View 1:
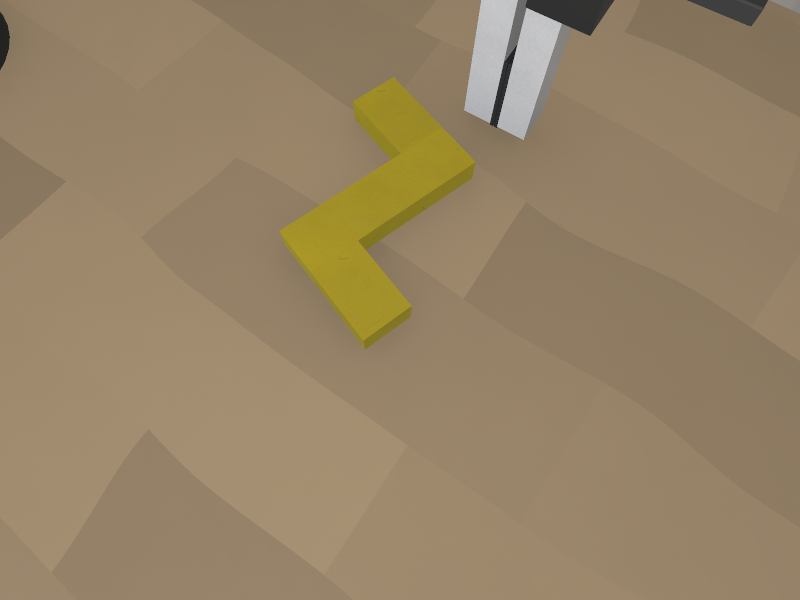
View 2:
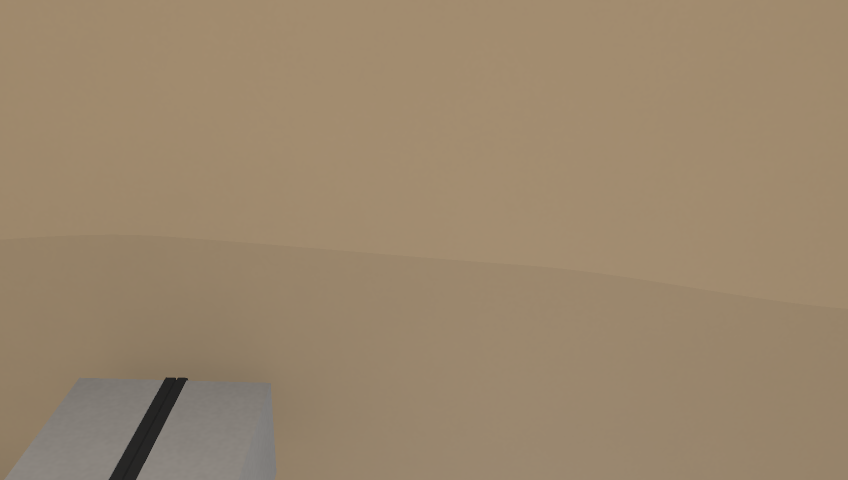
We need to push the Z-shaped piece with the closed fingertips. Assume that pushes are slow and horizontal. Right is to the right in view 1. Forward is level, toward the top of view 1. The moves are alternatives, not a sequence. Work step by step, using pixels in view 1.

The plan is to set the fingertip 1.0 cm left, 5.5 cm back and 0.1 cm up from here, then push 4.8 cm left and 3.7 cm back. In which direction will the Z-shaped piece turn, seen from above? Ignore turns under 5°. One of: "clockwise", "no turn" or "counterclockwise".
Center of mass: (380, 203)
Path: (486, 222) to (365, 307)
Looking along the push, its line passes 3.4 cm left of the center of mass.
Pushing on the left turns it clockwise.
Answer: clockwise

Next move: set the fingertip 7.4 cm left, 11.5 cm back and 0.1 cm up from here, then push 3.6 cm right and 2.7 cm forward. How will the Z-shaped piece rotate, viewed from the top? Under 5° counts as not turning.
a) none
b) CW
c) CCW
Center of mass: (380, 203)
Path: (322, 367) to (419, 297)
Looking along the push, its line passes 4.3 cm right of the center of mass.
Pushing on the right turns it counterclockwise.
Answer: c

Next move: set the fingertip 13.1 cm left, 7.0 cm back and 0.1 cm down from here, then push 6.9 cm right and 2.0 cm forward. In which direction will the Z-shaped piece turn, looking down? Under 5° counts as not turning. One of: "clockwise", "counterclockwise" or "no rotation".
Center of mass: (380, 203)
Path: (184, 257) to (358, 213)
Looking along the push, its line passes 0.1 cm right of the center of mass.
The fingertip meets that side 38° from head-on, so it slides along it, and the force ends up right of the center of mass.
That turns it counterclockwise.
Answer: counterclockwise
